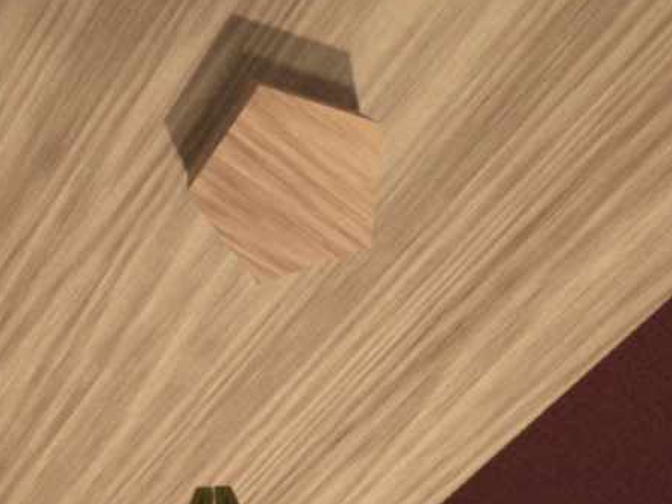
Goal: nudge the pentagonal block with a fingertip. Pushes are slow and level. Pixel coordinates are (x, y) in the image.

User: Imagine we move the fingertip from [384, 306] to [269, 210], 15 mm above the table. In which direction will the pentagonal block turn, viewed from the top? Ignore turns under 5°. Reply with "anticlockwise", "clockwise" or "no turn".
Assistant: clockwise
